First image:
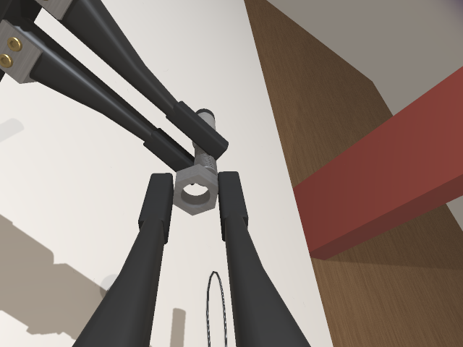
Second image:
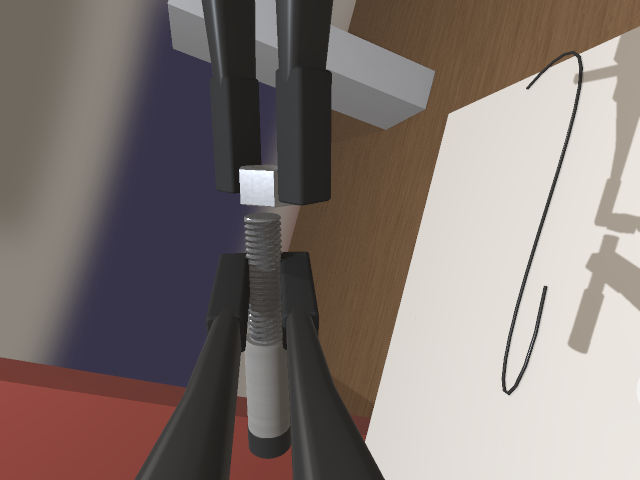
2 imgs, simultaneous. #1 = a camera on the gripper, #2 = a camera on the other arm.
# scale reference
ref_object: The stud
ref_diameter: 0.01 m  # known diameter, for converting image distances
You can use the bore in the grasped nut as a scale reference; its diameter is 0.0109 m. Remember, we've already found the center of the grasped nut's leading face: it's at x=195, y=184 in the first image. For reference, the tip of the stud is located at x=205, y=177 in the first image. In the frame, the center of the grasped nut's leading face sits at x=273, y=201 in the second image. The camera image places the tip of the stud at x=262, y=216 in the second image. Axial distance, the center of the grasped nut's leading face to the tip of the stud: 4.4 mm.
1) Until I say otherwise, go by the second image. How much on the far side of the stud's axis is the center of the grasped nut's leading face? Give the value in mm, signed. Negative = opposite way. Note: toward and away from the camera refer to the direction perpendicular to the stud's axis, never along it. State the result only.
-3
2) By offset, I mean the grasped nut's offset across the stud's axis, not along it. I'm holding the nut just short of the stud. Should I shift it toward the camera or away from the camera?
I should shift it away from the camera.
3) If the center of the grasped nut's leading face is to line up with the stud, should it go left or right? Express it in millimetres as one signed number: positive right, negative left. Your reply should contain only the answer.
-3
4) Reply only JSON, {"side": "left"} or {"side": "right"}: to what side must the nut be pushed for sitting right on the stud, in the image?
{"side": "left"}
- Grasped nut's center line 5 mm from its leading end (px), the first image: x=195, y=190
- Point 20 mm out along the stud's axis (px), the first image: x=206, y=205
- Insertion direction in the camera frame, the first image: [-0.09, -0.49, 0.87]
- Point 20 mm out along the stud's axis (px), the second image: x=259, y=137
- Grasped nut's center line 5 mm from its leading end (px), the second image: x=273, y=181
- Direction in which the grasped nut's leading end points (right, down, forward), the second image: [0.00, 0.97, 0.26]
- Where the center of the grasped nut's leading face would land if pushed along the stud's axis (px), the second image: x=274, y=217
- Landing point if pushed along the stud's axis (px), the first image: x=195, y=178
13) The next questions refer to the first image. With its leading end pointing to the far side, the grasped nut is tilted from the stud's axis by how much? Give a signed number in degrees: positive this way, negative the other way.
0
